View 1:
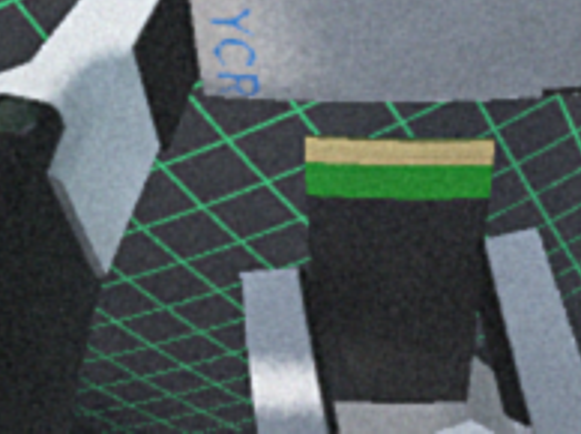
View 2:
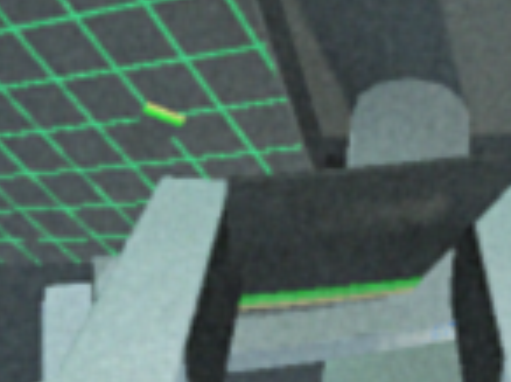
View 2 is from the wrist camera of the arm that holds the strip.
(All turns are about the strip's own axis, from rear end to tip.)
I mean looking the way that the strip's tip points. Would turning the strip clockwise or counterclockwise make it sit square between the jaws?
Clockwise
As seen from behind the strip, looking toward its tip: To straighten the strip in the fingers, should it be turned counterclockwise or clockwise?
Clockwise
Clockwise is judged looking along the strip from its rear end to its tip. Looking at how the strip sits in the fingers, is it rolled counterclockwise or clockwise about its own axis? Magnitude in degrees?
9° counterclockwise
